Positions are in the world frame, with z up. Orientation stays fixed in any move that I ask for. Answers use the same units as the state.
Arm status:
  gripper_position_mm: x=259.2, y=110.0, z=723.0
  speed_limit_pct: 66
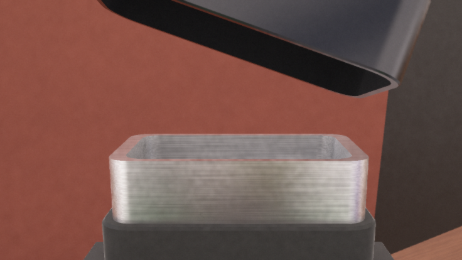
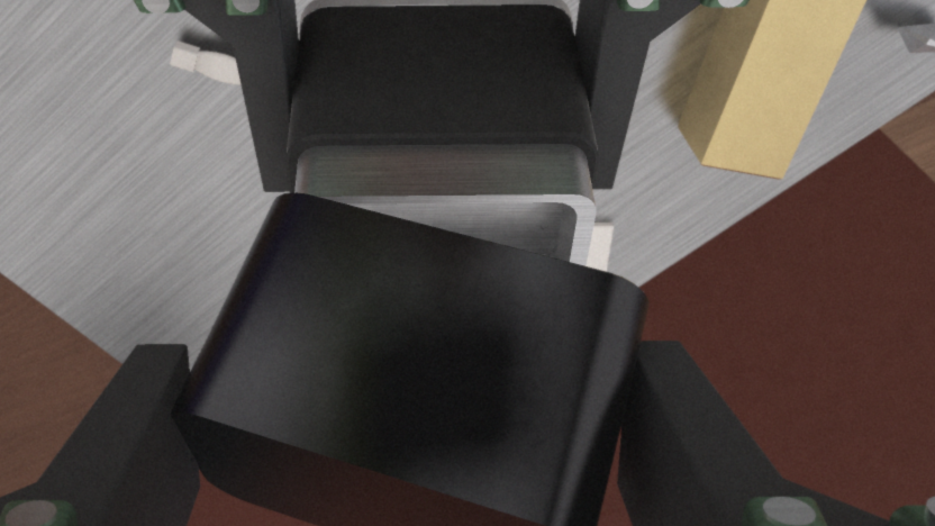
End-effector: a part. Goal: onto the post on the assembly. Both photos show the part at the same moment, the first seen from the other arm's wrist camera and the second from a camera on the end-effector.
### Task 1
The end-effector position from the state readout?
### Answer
x=259.2, y=110.0, z=723.0

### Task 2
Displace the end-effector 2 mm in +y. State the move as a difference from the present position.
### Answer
x=0.0, y=2.0, z=0.0

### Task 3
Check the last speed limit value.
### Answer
66%
